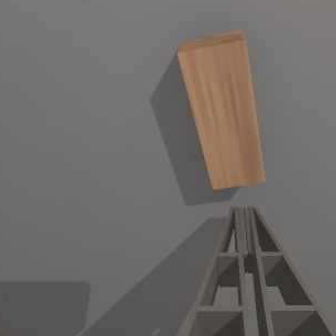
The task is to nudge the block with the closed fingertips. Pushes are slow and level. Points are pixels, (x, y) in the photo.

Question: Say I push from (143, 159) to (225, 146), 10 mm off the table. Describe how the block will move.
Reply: It slides, and turns counterclockwise by about 25° (seen from above).
